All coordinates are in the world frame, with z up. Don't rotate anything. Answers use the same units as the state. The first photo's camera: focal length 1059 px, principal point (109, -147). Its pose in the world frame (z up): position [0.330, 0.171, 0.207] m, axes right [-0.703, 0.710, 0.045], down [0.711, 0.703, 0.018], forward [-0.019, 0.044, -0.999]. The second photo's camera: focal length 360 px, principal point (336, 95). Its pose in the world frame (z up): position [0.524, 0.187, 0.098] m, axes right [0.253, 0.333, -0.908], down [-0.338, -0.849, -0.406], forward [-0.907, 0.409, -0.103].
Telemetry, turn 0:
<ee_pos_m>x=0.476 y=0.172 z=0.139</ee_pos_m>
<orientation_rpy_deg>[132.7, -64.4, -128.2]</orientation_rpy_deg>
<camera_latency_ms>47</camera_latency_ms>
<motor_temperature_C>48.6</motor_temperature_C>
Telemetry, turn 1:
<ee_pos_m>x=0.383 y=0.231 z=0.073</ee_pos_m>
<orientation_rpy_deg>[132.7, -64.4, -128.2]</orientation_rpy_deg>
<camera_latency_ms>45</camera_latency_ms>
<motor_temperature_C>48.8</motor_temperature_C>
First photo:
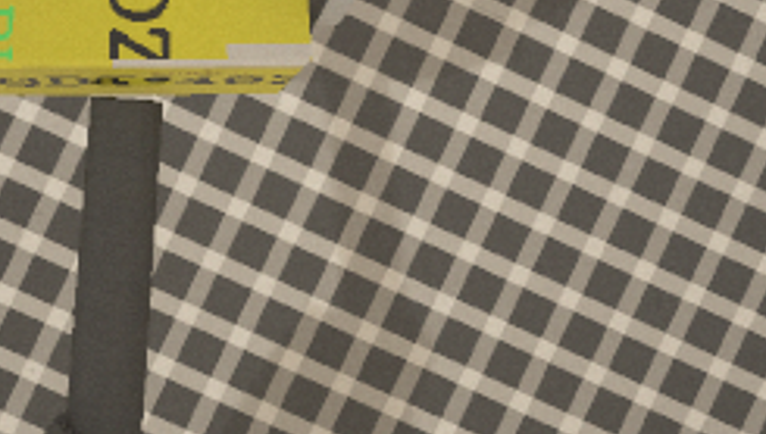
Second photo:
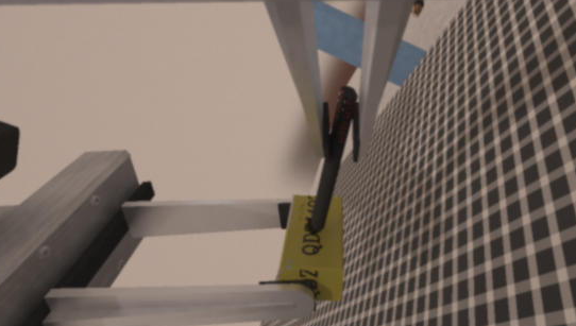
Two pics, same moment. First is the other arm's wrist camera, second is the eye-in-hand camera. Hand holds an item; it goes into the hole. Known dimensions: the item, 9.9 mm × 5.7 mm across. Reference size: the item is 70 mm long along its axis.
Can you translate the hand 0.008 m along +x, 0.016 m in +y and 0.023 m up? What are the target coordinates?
x=0.391 y=0.247 z=0.096
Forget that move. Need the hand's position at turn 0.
x=0.476 y=0.172 z=0.139
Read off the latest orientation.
[132.7, -64.4, -128.2]
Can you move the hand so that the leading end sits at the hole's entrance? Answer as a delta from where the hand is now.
x=-0.002 y=-0.001 z=0.000
